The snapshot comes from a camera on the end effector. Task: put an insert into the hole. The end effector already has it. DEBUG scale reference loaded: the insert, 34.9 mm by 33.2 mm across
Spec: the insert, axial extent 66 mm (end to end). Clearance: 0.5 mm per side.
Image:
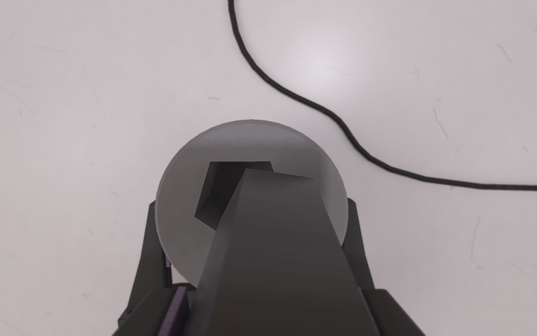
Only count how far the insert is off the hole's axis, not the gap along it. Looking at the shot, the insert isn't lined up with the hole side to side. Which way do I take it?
Left

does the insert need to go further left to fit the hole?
yes

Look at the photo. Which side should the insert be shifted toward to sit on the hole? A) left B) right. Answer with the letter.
A

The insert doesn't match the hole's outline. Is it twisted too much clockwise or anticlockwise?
clockwise

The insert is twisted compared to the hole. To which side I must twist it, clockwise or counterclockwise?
Counterclockwise

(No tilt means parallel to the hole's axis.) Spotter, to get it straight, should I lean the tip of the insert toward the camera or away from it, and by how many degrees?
Away from the camera, 10°
